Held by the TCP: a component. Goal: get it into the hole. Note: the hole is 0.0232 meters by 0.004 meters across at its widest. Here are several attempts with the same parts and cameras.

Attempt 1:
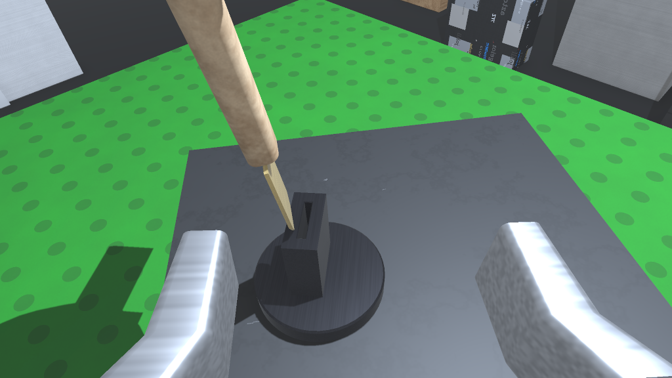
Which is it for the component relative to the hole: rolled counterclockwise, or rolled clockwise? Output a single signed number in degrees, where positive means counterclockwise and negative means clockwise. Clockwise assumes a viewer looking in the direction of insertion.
16.4

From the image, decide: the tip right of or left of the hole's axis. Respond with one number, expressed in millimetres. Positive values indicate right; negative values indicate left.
-6.3

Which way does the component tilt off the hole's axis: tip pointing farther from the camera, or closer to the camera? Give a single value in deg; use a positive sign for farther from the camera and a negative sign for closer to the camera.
9.9

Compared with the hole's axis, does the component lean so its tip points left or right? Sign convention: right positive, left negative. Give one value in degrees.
6.9

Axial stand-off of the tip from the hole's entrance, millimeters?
1.4 mm

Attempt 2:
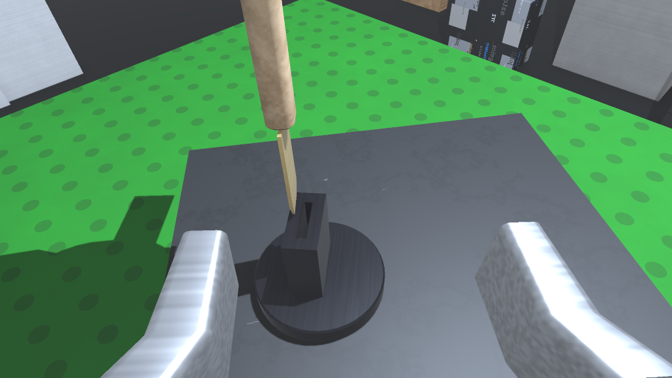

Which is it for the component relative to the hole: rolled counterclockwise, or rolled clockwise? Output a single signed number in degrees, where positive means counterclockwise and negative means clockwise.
5.6

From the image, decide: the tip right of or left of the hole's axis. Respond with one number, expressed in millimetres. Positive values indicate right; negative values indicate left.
-3.7

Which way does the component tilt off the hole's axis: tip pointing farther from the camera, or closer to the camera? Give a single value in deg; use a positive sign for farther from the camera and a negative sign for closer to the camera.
0.0

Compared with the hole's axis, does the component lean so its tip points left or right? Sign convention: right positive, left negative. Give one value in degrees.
0.0

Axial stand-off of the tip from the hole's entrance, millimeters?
0.5 mm

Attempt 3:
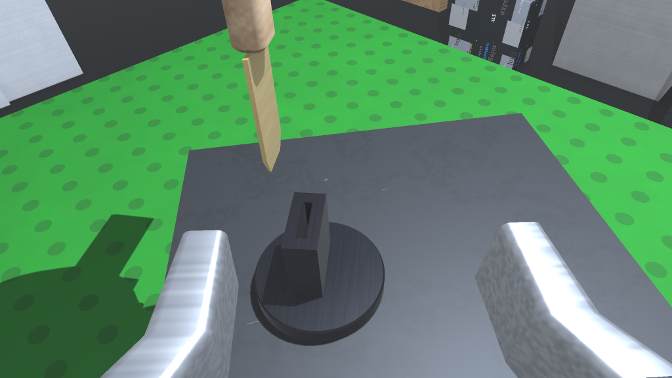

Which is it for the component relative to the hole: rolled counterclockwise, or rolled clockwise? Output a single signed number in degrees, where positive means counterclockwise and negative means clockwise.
-3.5

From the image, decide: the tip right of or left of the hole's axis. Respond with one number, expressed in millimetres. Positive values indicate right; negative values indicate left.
-8.8

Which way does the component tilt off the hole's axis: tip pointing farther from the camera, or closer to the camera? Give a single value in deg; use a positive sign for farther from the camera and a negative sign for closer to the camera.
0.2

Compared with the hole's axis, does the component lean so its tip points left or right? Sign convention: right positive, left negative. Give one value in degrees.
-0.7

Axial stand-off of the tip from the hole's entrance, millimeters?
40.3 mm

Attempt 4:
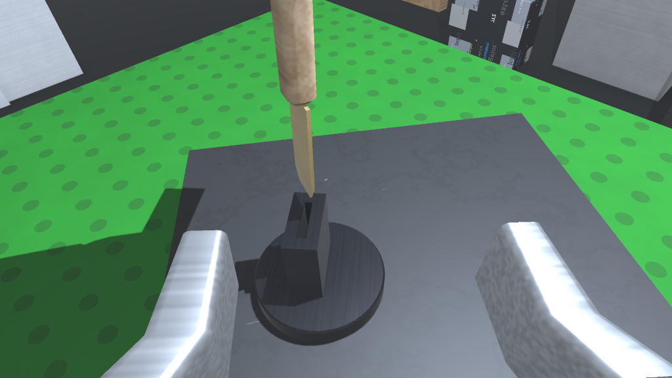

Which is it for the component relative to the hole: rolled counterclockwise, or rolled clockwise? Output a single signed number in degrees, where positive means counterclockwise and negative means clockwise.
30.8

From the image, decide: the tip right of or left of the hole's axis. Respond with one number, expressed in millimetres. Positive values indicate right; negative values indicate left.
2.4

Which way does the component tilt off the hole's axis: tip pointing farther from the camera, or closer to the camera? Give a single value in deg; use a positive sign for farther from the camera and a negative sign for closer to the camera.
-1.6

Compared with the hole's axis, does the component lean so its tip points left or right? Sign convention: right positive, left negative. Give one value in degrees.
-2.2

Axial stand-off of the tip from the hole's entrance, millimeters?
10.0 mm

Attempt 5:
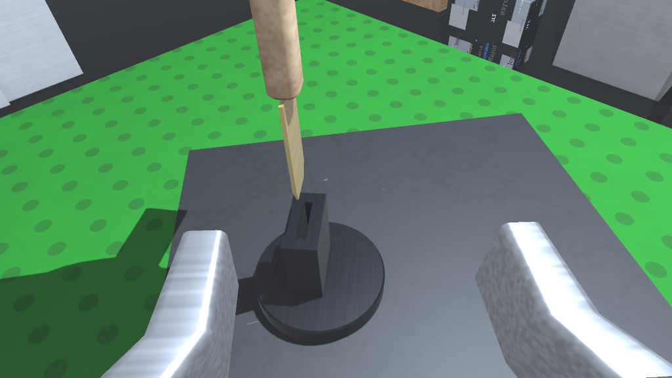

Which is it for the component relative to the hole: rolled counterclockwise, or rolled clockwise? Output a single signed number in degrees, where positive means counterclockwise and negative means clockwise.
0.0

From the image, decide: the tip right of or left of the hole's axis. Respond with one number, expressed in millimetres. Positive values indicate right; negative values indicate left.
0.0

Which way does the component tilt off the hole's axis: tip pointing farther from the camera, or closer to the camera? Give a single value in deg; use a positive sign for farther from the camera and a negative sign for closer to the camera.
-0.2

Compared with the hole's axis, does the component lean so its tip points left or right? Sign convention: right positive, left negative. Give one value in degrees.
0.1

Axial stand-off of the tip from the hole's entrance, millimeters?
20.6 mm

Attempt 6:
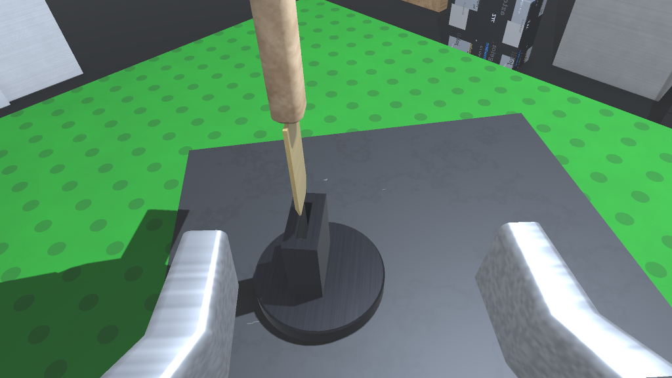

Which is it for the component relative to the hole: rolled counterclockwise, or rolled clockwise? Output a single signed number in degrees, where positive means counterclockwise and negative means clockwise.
0.0

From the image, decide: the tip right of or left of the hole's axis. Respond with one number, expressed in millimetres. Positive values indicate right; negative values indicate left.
0.0

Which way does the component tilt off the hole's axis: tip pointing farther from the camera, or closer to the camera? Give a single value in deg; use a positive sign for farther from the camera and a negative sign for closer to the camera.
0.0

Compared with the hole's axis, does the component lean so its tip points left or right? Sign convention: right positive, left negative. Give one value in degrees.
0.0

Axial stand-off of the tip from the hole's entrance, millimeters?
11.0 mm

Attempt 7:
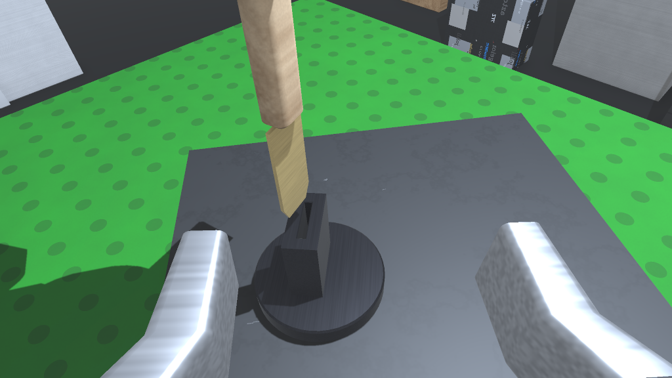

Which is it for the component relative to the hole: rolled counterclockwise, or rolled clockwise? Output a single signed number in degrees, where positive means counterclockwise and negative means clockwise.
-22.7

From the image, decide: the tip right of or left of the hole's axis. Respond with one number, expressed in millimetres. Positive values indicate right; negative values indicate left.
-2.8

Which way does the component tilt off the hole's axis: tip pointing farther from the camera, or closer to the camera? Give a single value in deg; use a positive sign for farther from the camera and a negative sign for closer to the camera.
0.9

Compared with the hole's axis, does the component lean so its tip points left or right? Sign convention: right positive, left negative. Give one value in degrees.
-0.1

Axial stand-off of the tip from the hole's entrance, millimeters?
11.1 mm
